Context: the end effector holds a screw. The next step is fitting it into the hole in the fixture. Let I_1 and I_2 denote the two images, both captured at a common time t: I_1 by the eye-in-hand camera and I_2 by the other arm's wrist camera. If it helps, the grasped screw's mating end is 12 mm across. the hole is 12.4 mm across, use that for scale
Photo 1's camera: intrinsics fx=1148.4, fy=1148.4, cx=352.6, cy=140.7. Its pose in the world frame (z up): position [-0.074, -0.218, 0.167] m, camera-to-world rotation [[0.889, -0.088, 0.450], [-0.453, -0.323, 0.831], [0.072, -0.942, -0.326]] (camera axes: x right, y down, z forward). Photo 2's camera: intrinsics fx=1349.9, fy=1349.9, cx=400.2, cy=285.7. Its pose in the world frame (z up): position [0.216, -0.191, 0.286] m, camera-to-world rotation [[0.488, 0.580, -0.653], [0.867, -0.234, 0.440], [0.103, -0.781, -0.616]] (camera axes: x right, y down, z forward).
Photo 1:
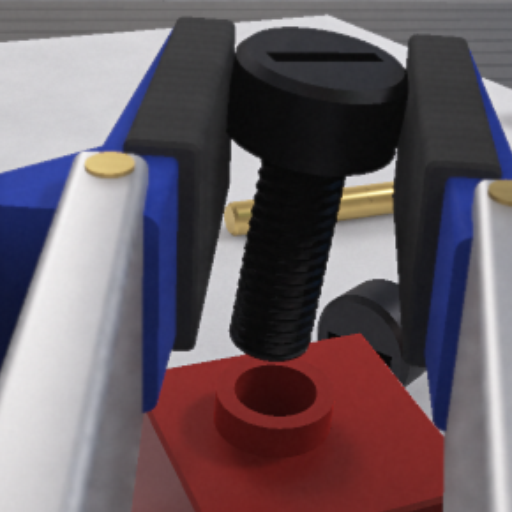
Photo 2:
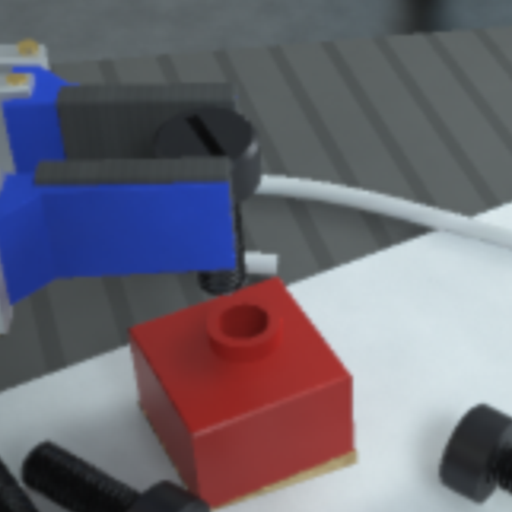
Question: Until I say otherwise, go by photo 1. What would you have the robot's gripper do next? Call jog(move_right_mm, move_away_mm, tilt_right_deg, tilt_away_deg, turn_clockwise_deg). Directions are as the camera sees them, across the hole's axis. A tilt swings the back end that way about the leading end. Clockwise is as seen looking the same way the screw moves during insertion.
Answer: jog(1.8, 4.2, -4, 0, 0)
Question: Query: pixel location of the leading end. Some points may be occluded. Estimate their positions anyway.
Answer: [269, 338]
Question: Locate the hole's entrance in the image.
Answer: [275, 389]
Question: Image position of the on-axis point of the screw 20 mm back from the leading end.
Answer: [293, 216]
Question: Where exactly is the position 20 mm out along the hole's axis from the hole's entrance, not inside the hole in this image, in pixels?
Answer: [288, 275]
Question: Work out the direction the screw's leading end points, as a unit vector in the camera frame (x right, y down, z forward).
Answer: [-0.20, 0.89, 0.41]
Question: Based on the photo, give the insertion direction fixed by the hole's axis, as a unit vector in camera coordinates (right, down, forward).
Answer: [-0.12, 0.90, 0.41]
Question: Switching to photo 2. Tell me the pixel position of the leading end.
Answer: [222, 279]
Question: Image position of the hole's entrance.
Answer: [243, 321]
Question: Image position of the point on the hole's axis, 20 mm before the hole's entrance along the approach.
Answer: [237, 258]
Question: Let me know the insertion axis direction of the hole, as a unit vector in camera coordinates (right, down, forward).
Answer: [-0.01, 0.75, 0.66]
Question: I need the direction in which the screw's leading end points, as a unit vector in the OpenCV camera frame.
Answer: [-0.01, 0.70, 0.72]
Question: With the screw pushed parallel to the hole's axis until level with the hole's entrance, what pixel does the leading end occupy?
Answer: [226, 316]
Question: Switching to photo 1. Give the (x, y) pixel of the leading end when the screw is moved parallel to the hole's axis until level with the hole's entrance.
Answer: [261, 406]
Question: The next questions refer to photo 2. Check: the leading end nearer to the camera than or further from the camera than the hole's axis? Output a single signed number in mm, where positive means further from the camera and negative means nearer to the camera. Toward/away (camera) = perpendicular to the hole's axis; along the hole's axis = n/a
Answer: +2
